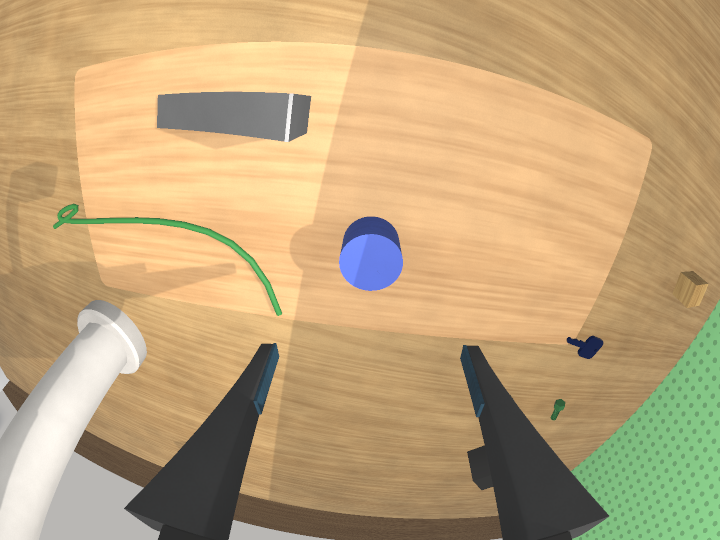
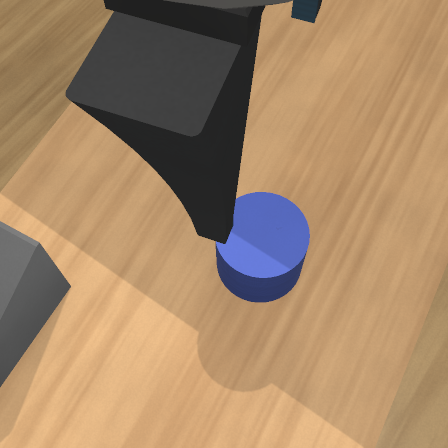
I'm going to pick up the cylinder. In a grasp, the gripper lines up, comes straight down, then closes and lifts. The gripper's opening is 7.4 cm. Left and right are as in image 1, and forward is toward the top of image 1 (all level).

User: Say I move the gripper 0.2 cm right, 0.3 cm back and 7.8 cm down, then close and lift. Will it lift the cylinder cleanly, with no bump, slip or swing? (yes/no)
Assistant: no
